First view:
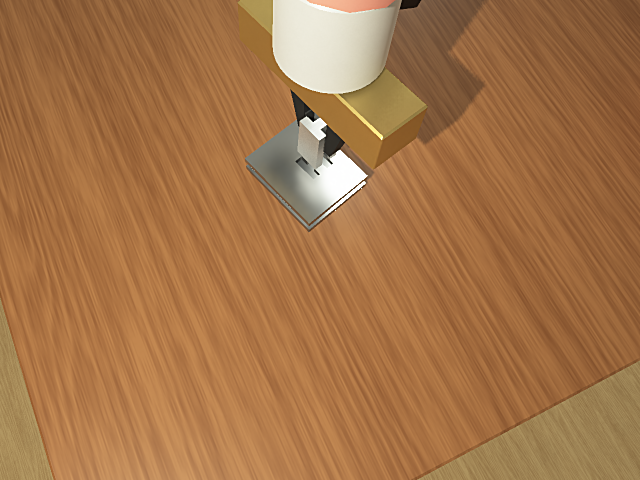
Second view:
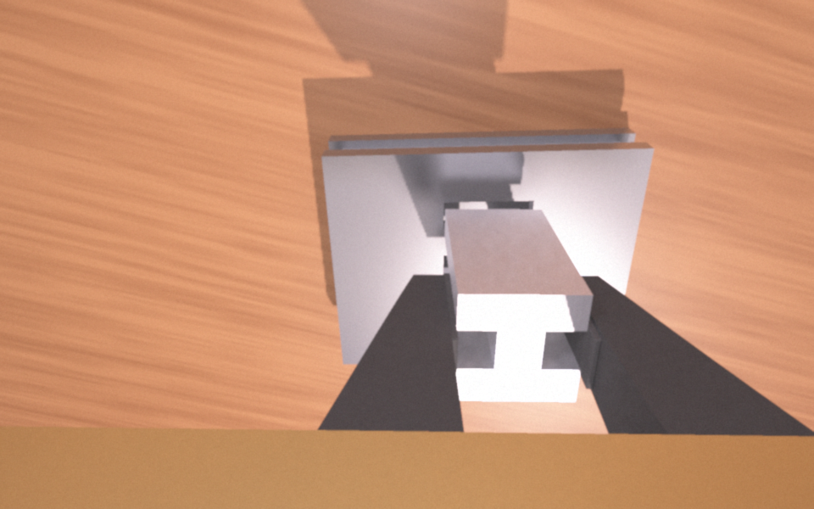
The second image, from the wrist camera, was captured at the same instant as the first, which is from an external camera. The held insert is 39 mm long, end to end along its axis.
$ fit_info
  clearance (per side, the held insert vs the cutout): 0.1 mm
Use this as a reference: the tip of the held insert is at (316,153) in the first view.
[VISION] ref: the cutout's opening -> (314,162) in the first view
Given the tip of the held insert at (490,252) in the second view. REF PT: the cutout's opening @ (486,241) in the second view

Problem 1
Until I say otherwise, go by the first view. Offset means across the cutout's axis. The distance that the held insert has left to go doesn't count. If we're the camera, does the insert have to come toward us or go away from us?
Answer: toward us
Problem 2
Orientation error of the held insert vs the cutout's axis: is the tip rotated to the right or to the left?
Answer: left
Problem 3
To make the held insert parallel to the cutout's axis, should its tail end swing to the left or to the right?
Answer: left
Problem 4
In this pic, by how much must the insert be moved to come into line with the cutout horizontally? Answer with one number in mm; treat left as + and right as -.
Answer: +1 mm
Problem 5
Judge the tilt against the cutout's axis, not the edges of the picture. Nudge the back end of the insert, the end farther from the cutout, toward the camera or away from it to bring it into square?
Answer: Toward the camera
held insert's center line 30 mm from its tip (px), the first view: (319,130)
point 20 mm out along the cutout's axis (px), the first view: (314,149)
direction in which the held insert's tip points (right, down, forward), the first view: [-0.08, 0.43, 0.90]
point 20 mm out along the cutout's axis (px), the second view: (497,283)
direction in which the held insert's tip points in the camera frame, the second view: [0.03, -0.43, 0.90]
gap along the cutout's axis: 11 mm
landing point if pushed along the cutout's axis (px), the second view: (484,232)
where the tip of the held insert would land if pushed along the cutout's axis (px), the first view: (316,159)
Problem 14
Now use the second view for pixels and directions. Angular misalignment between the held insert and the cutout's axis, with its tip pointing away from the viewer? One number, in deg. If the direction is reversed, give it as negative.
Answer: +4
